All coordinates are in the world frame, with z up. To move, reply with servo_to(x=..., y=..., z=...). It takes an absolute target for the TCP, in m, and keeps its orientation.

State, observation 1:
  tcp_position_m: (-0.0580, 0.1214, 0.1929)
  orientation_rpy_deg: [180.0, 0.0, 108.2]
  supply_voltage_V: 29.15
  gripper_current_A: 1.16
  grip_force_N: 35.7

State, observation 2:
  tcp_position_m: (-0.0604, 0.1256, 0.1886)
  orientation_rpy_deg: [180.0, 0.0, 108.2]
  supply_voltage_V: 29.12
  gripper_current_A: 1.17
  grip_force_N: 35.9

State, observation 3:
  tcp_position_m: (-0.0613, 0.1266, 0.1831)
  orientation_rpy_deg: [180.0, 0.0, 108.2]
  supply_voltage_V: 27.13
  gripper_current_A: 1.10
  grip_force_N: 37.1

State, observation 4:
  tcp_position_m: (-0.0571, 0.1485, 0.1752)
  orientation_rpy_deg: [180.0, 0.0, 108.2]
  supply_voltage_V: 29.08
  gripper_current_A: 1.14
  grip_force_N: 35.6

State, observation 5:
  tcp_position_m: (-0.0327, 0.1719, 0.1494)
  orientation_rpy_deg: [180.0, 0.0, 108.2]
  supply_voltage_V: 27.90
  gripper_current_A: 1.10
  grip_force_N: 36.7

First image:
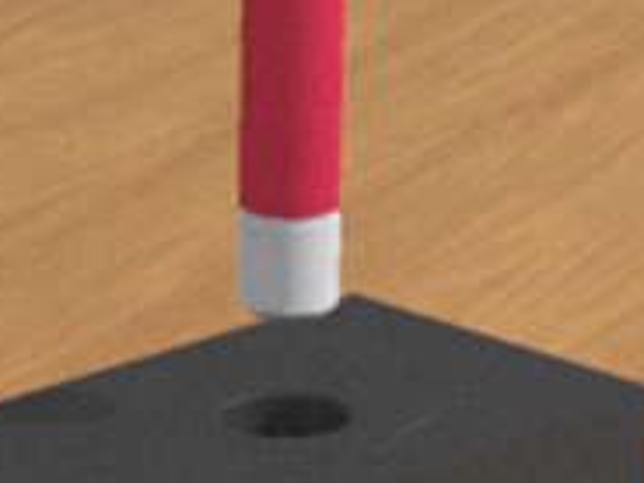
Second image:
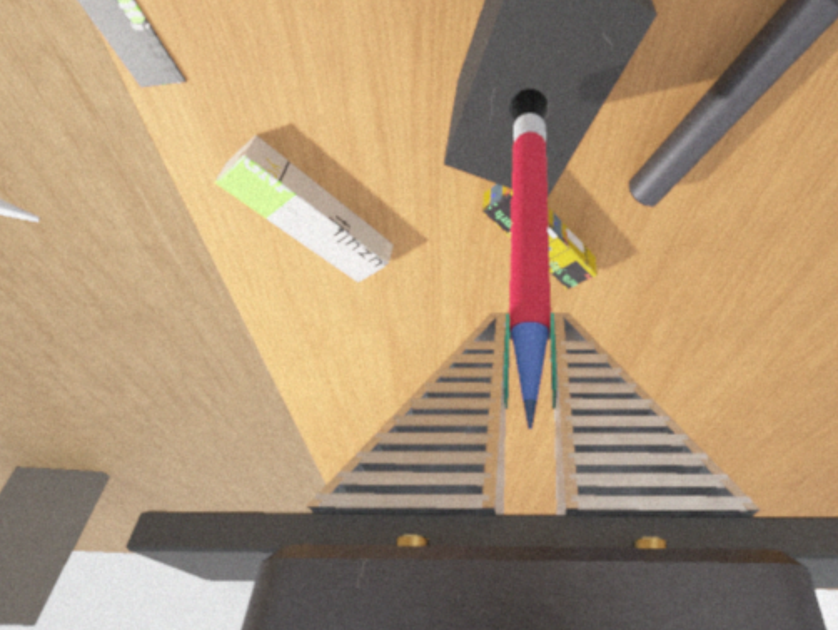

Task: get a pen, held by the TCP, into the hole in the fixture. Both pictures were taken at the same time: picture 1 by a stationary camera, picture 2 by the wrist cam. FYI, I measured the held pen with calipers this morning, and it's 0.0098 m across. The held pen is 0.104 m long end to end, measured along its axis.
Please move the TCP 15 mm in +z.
servo_to(x=-0.0327, y=0.1719, z=0.1644)
